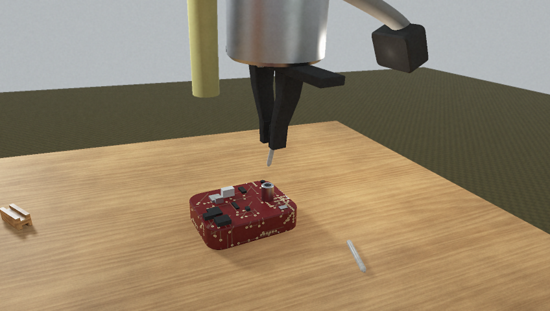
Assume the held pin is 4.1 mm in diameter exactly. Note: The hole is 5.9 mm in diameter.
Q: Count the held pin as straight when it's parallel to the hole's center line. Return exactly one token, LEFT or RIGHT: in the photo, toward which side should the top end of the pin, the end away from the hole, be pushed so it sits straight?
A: LEFT

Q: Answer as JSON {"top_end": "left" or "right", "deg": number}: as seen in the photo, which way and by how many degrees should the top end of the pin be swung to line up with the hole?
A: {"top_end": "left", "deg": 12}

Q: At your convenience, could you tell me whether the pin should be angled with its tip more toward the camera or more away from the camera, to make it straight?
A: Away
